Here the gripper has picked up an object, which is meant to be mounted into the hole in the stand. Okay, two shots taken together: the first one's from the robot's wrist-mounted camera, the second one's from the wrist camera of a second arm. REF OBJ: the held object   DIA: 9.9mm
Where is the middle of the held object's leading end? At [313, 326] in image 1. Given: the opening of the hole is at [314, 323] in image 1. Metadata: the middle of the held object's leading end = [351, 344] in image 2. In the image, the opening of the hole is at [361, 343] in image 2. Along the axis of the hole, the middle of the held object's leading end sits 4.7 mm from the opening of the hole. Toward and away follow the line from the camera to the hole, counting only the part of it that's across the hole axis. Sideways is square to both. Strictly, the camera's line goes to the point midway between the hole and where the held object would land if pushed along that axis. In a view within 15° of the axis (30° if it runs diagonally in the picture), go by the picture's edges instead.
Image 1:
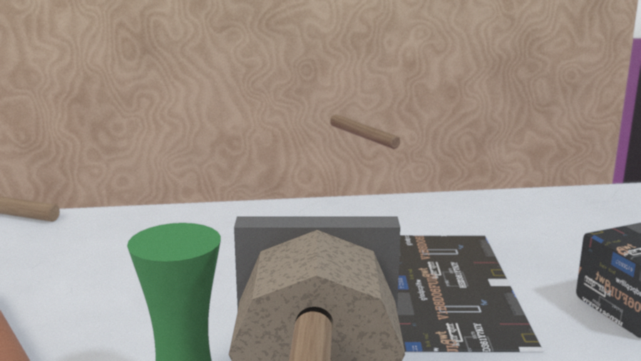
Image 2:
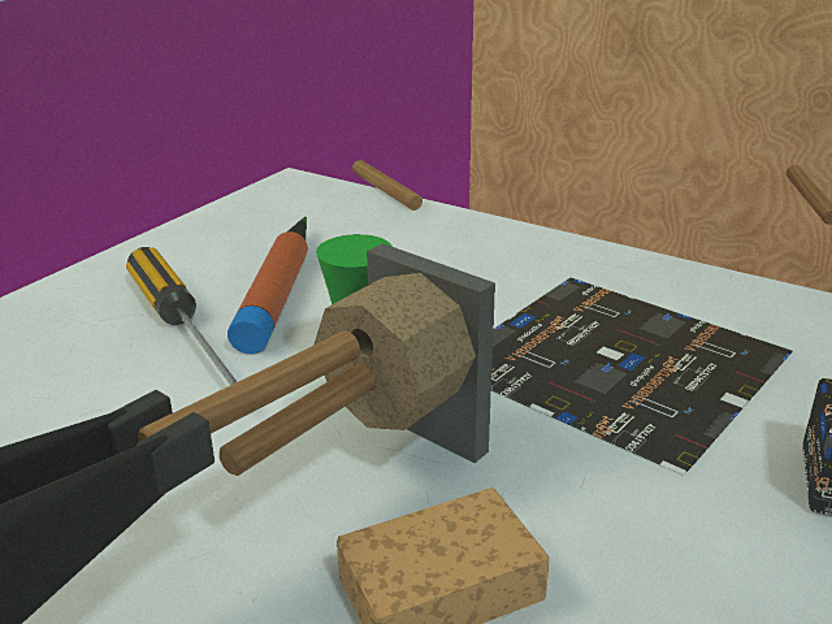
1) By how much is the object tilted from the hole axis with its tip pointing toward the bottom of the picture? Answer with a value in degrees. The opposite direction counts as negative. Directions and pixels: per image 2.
3

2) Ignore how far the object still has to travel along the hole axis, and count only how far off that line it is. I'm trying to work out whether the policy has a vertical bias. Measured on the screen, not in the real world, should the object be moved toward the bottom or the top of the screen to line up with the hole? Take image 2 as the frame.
Bottom

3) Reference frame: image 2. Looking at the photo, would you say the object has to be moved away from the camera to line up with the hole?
Yes

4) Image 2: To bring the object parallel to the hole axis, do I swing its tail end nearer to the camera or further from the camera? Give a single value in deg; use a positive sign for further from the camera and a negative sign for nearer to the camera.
-1

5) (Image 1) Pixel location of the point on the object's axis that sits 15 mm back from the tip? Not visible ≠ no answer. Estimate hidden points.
[310, 357]

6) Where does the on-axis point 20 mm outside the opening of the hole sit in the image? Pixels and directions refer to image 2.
[318, 368]

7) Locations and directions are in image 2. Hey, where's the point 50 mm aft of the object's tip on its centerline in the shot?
[224, 407]

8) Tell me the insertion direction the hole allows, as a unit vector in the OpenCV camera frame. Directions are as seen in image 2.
[0.64, -0.38, 0.67]

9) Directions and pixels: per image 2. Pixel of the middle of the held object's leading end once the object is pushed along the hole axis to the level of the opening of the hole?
[361, 338]

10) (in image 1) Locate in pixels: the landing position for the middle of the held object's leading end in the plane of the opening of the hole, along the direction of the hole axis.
[313, 317]
